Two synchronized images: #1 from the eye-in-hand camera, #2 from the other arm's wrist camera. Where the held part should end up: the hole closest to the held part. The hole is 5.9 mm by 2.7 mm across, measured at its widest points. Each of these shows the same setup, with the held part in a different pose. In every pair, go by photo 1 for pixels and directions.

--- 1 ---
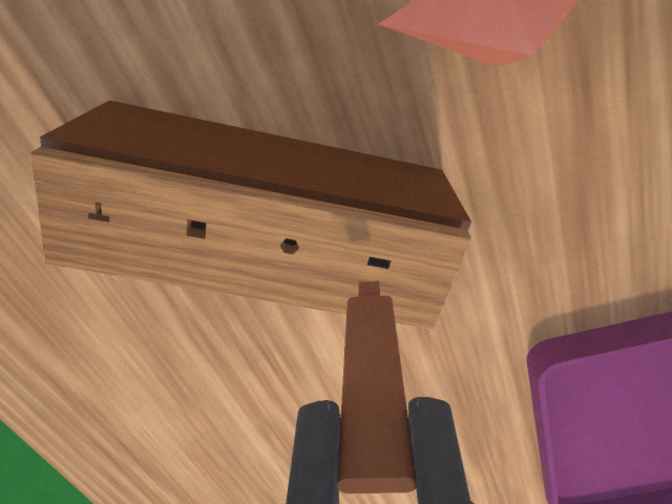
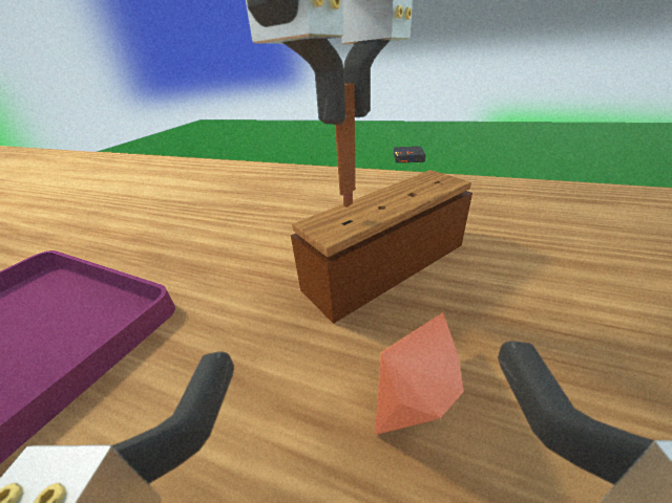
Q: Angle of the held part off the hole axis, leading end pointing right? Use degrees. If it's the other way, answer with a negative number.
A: 2.4
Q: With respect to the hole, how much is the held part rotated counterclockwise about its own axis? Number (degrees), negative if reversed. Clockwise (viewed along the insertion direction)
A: 17.7
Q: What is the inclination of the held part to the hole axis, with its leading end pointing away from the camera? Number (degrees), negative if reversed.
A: -1.0
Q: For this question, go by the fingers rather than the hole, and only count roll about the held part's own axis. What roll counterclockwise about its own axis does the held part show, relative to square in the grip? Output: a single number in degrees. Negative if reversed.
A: 0.0
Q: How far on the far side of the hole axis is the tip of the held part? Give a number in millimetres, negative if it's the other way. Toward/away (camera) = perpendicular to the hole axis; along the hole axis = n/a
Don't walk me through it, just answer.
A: 0.9

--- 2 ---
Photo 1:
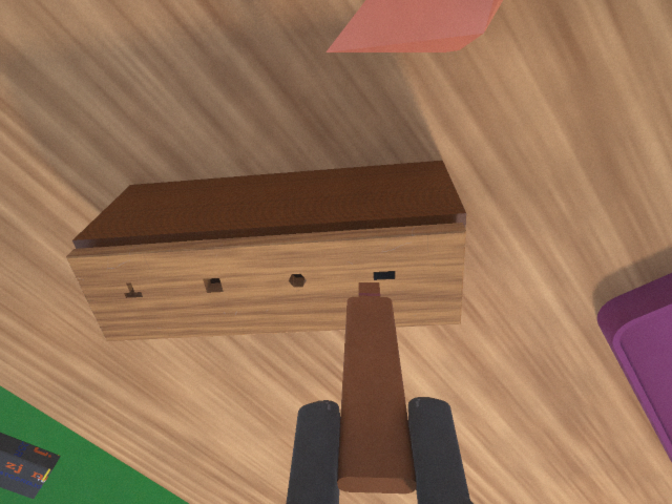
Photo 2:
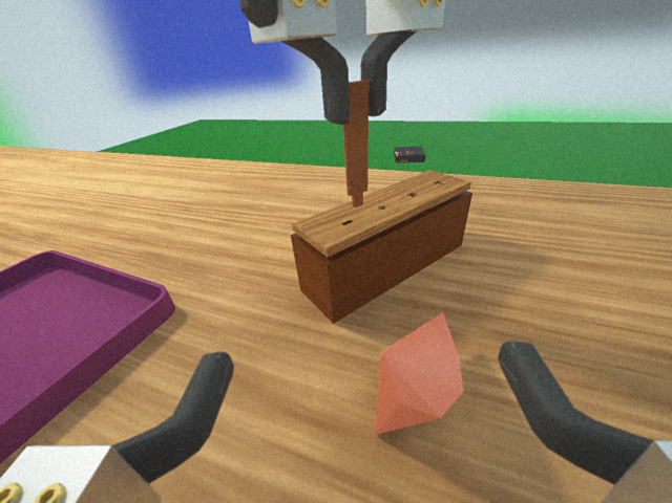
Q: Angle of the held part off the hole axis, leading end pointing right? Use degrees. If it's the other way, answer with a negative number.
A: 0.0
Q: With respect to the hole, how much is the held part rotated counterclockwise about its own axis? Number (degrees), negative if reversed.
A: -5.0
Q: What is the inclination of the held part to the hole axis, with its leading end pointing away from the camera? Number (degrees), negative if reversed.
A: 0.2
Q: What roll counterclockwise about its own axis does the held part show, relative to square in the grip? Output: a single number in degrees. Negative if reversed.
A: -5.0
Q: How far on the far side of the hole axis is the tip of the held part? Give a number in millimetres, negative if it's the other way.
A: -3.7

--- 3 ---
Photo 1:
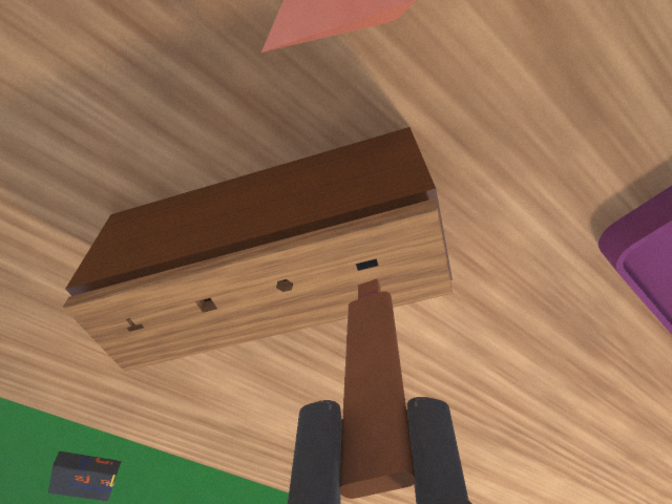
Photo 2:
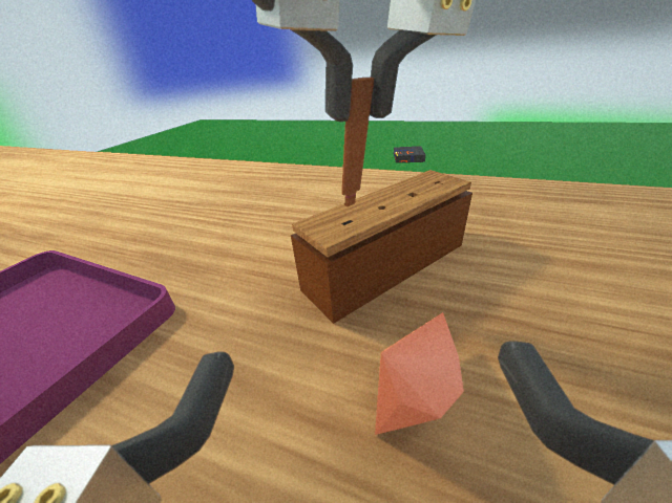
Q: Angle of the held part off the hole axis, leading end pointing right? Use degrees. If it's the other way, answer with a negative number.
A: 3.7
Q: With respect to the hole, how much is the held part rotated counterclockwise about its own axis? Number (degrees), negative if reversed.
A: 7.9
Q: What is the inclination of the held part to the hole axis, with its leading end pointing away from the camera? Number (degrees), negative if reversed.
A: 7.1
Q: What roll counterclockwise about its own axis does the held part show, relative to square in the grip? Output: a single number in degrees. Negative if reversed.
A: 18.8
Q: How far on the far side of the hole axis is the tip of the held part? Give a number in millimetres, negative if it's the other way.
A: -2.8

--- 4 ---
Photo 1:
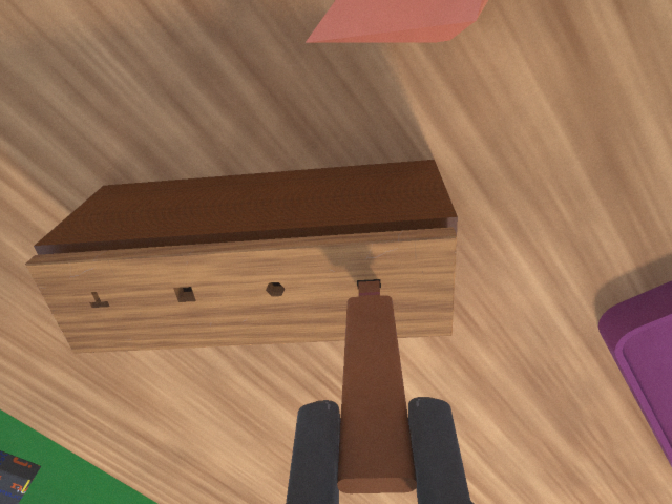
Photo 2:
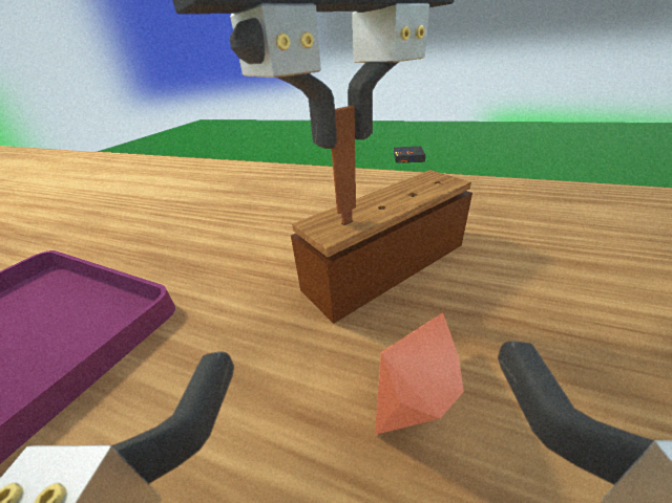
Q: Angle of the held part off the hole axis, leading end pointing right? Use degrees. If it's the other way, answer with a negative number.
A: 0.0
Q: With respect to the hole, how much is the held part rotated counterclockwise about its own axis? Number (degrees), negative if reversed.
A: 0.0
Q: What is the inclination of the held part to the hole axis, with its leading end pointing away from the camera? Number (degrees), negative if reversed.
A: 0.0
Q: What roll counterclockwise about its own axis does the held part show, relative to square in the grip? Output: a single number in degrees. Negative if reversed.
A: 0.0
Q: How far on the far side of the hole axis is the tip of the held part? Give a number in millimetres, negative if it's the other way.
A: 0.0

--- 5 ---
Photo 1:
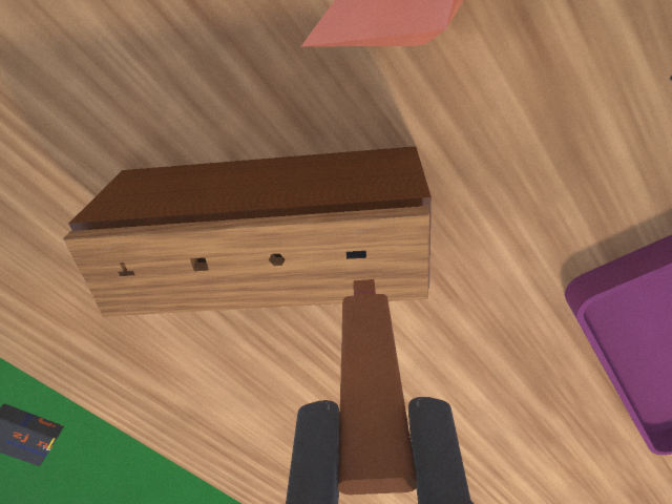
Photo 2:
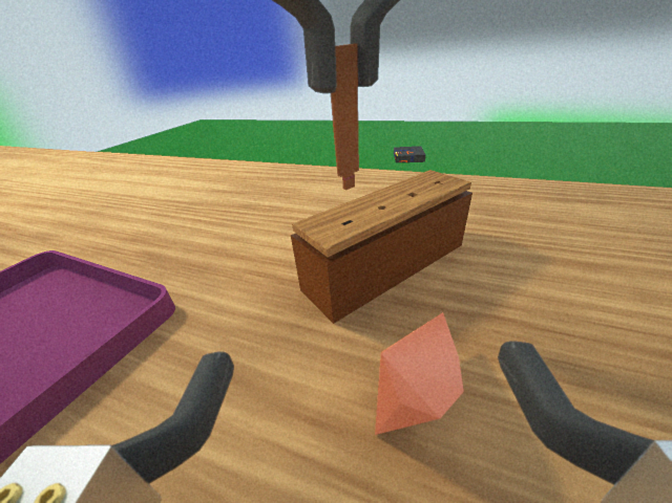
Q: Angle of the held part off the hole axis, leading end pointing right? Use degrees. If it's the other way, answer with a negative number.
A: -1.4
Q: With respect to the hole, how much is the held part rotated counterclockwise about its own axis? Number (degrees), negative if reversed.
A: 0.0
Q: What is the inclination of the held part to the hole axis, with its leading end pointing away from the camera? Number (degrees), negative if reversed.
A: 1.5
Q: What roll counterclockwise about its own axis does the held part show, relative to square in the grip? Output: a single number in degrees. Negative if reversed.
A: 0.0
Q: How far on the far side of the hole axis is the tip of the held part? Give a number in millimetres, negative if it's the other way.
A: -5.9

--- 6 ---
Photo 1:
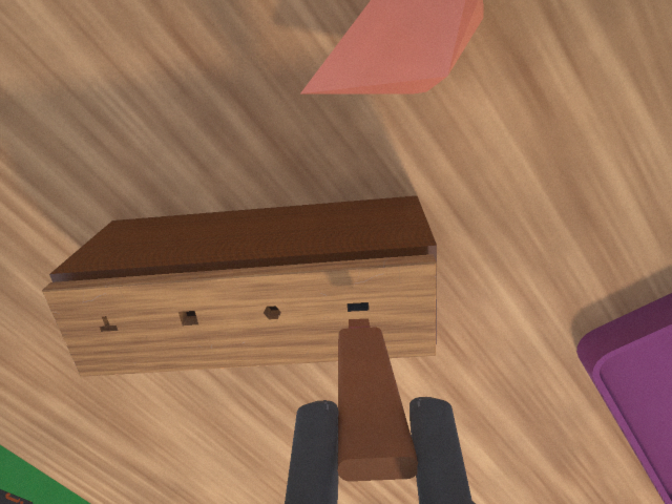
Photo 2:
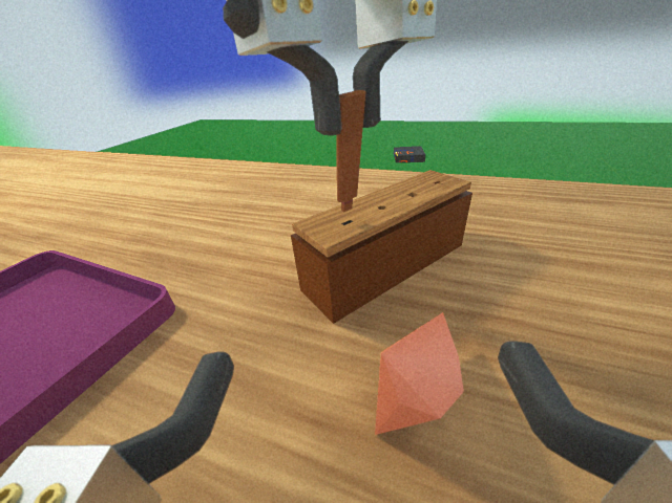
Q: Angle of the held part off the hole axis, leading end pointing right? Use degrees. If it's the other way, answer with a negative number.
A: -2.4
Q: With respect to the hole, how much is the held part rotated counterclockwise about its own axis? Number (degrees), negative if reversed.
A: -3.0
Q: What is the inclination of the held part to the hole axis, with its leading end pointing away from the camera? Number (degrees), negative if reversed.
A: 11.0
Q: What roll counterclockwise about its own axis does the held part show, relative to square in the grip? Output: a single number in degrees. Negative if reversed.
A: -2.4
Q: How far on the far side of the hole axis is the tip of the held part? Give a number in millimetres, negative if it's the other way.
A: -0.1
